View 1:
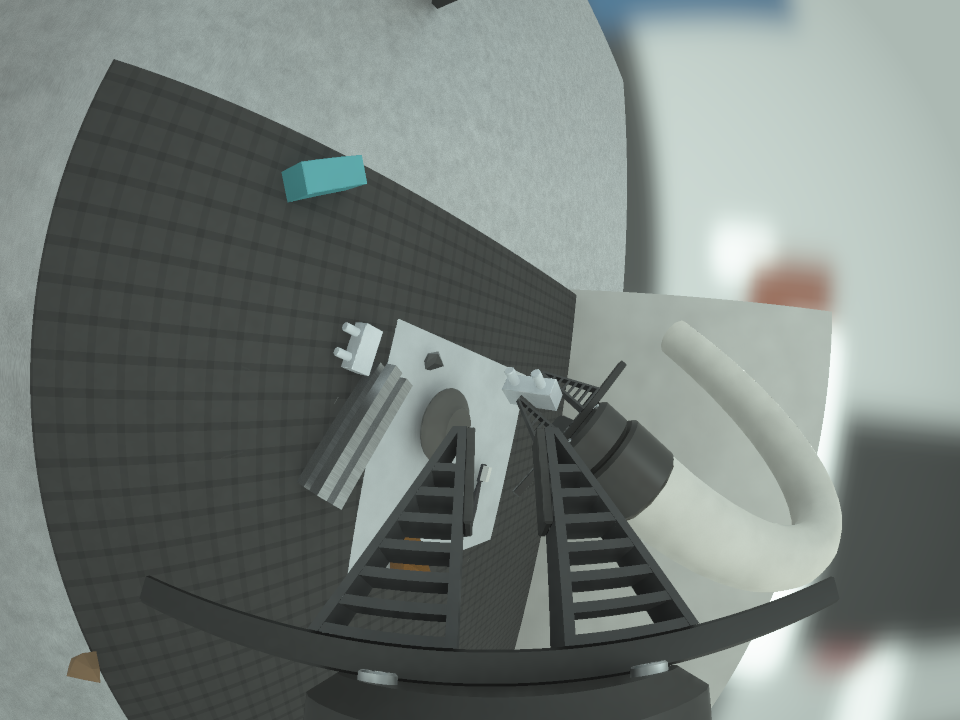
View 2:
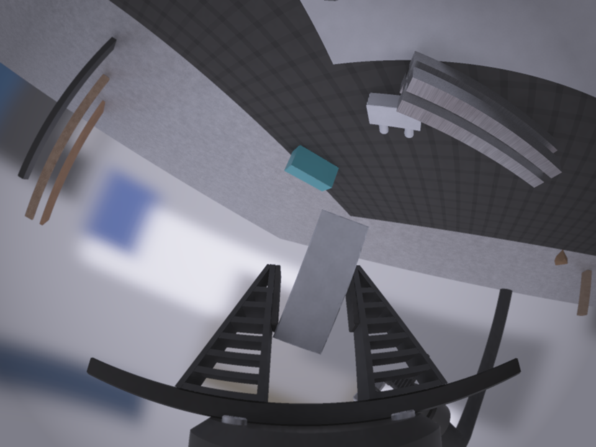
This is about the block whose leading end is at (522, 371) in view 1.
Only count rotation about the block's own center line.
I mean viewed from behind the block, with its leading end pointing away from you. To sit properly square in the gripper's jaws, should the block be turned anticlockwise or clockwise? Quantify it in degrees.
Anticlockwise, 19.7°
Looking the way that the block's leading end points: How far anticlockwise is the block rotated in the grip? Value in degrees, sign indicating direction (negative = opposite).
-19.7
